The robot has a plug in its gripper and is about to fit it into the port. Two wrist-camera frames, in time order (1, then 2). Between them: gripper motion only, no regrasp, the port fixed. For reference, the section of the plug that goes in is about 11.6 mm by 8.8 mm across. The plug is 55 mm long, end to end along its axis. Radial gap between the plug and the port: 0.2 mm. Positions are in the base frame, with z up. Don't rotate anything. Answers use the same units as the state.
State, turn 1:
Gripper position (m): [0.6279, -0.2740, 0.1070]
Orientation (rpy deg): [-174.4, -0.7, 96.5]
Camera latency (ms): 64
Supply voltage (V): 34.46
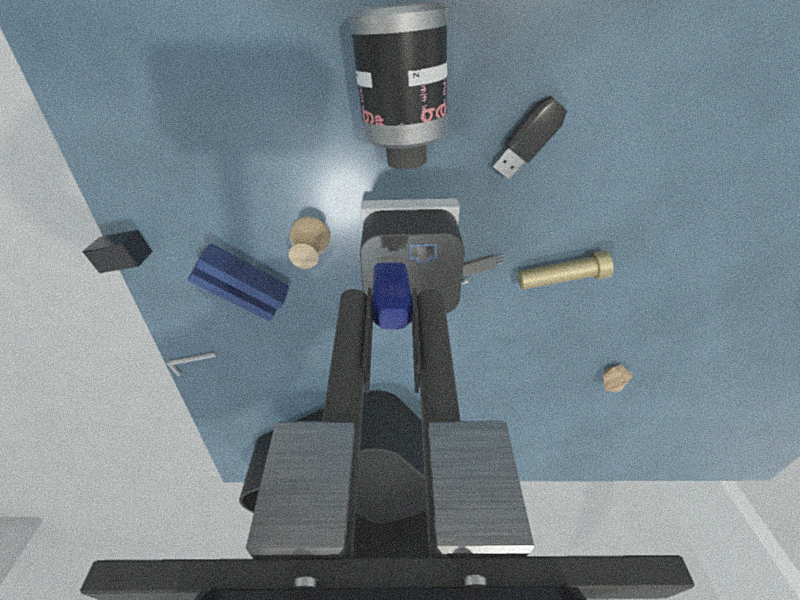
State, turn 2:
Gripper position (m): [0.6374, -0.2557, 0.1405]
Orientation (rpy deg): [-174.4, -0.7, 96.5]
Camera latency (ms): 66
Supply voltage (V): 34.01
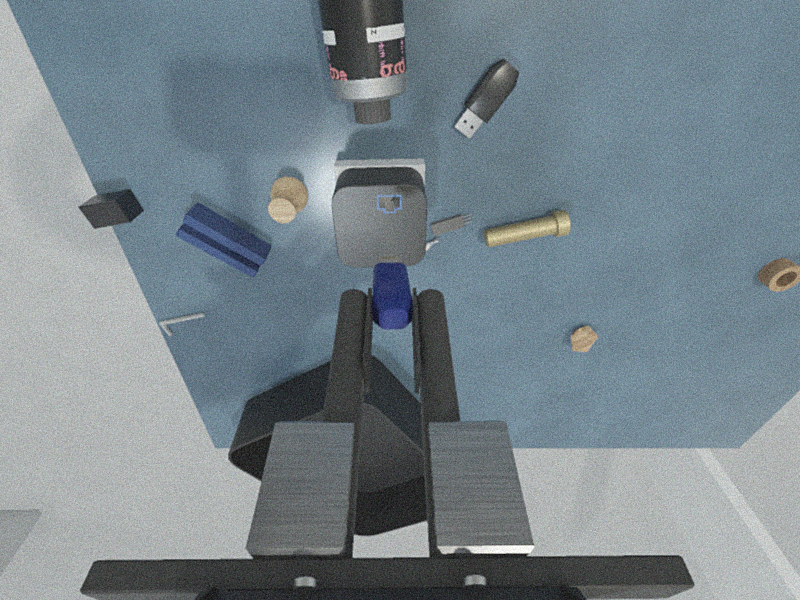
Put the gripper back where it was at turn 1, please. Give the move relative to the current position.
[-0.0095, -0.0183, -0.0335]
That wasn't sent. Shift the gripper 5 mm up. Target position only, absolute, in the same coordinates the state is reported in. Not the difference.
[0.6374, -0.2557, 0.1455]
